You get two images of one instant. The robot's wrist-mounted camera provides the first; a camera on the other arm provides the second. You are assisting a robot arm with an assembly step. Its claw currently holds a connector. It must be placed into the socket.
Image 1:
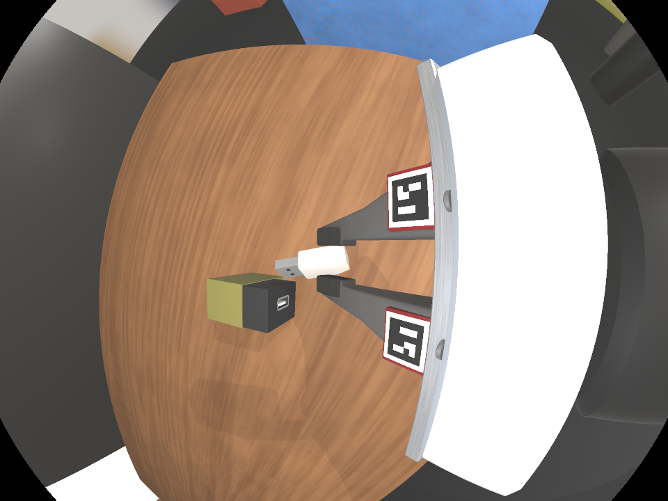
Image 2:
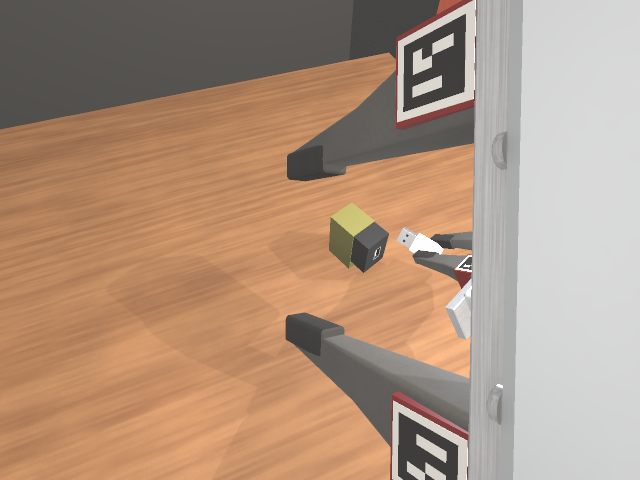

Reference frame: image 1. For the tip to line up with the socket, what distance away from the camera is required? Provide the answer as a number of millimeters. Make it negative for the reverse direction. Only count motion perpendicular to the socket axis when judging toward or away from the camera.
+16.3
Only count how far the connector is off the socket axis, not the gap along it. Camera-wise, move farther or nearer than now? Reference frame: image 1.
Farther
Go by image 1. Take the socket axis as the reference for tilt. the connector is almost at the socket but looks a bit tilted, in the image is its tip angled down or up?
its tip is angled down.
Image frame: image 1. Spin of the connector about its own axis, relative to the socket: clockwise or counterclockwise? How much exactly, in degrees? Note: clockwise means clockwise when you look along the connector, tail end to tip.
Clockwise, 28.5 degrees
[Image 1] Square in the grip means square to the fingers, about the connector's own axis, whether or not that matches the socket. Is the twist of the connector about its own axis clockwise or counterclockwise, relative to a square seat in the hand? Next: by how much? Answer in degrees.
Clockwise, 30.2 degrees
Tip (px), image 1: (279, 269)
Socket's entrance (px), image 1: (283, 302)
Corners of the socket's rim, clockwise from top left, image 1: (278, 300), (288, 296), (287, 304), (278, 309)
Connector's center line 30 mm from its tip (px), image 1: (339, 259)
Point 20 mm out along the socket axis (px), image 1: (317, 307)
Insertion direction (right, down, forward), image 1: [-0.97, -0.06, 0.24]
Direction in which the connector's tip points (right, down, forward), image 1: [-0.97, 0.18, 0.15]
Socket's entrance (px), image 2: (377, 253)
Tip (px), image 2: (400, 233)
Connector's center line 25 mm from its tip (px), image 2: (428, 250)
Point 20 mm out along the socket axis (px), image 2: (396, 269)
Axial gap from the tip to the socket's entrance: 3.6 mm
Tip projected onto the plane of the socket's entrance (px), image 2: (396, 230)
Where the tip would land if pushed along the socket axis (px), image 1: (273, 269)
